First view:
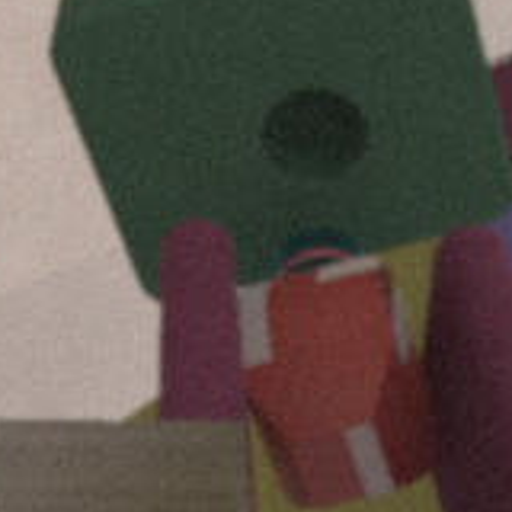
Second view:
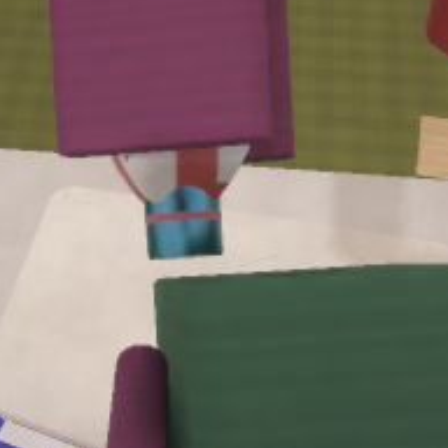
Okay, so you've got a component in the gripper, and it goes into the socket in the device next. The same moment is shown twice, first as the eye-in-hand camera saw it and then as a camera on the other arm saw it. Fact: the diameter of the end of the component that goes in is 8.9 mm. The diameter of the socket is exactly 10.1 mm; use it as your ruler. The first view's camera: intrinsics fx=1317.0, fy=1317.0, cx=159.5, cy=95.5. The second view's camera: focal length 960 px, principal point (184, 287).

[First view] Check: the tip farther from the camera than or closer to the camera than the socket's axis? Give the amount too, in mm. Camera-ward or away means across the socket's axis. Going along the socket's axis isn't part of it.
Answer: farther, 12.7 mm
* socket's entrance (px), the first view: (313, 137)
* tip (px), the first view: (319, 264)
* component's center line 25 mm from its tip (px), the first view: (339, 438)
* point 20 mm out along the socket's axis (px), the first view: (335, 251)
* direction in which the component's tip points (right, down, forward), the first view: [0.04, -0.45, 0.89]
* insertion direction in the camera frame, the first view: [0.01, -0.44, 0.90]
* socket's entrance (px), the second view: (297, 273)
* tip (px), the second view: (185, 257)
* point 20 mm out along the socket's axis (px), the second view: (287, 99)
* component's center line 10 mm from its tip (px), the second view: (180, 172)
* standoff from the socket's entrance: 2.6 mm
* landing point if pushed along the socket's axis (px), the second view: (187, 279)
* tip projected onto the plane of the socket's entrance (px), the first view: (317, 250)
